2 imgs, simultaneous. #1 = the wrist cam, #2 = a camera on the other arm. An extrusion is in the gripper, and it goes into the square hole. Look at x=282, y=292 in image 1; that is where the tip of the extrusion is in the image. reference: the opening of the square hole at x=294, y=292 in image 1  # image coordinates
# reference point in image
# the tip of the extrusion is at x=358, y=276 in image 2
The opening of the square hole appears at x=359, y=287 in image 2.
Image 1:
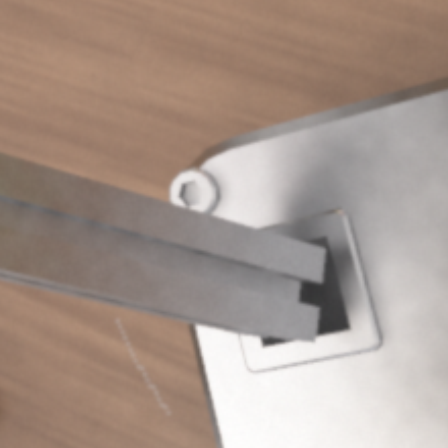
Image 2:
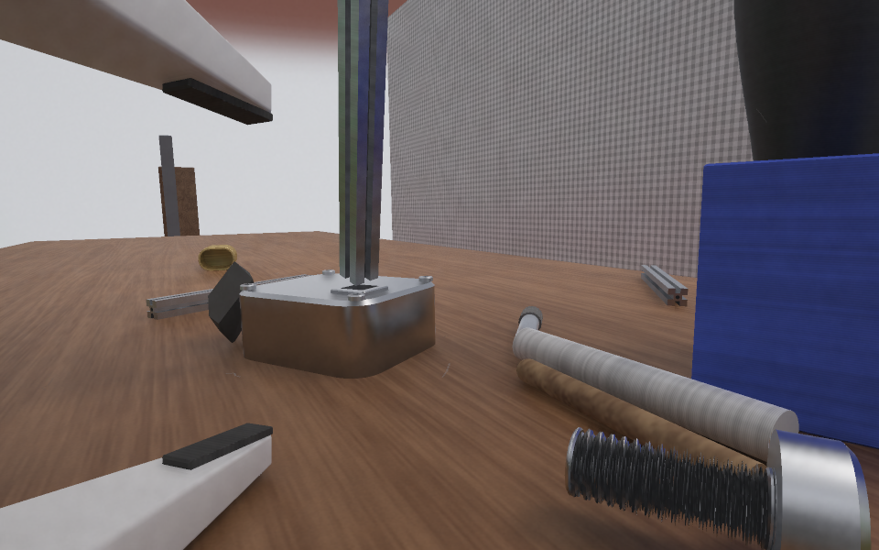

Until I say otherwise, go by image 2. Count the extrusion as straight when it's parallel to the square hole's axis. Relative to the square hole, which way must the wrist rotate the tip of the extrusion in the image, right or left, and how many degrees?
Right, 3 degrees
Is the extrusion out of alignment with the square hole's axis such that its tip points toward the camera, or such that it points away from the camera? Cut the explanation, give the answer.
away
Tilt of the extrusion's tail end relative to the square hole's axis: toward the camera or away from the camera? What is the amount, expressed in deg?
toward, 22°
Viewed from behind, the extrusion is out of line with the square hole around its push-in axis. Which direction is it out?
Clockwise
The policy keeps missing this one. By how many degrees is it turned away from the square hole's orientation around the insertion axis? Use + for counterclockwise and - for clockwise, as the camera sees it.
-16°
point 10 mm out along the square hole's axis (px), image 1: x=262, y=296
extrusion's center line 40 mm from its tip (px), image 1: x=11, y=221
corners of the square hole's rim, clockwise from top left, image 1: x=239, y=256, x=326, y=235, x=351, y=330, x=262, y=348
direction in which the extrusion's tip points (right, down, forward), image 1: [0.76, 0.26, 0.59]
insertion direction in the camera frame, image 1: [0.53, 0.09, 0.84]
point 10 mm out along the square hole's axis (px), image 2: x=358, y=259
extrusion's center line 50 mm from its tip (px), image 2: x=360, y=138
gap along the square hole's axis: 0.004 m
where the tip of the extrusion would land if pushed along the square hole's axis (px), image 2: x=359, y=287
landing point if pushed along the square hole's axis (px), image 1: x=295, y=291
